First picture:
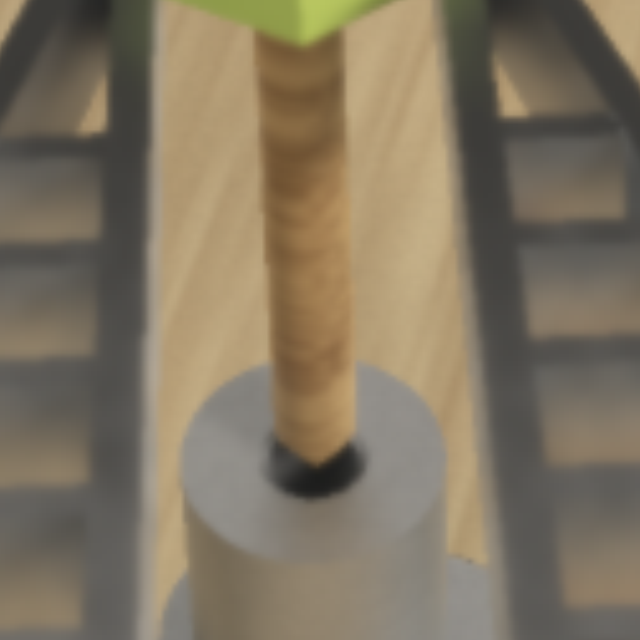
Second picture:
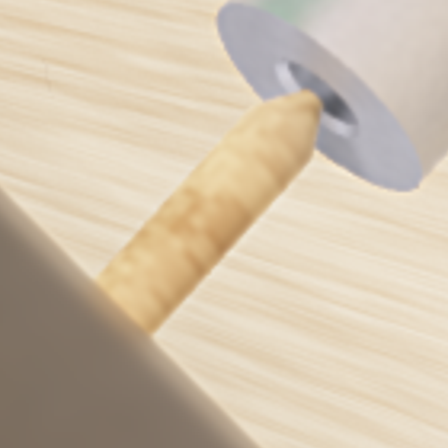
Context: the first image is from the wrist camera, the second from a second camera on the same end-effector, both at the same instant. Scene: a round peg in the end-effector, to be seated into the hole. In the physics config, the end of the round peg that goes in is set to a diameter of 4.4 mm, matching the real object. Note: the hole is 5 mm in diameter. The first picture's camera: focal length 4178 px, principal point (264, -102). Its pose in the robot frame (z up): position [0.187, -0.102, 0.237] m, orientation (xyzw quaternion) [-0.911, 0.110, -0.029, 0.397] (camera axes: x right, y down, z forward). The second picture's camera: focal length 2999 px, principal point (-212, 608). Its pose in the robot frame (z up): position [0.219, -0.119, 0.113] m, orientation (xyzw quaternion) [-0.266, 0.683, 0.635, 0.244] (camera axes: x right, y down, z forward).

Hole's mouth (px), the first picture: (312, 457)
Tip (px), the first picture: (316, 453)
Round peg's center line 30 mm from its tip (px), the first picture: (300, 61)
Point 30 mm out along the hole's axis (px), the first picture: (296, 64)
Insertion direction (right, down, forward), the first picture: [0.03, 0.73, 0.68]
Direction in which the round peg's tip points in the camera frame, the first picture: [0.03, 0.73, 0.69]
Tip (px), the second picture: (312, 98)
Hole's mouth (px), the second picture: (317, 98)
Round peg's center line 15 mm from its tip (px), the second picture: (127, 302)
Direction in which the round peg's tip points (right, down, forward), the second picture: [0.67, -0.74, 0.08]
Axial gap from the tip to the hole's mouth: 0.2 mm
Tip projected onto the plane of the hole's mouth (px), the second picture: (314, 96)
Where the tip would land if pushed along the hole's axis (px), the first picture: (316, 455)
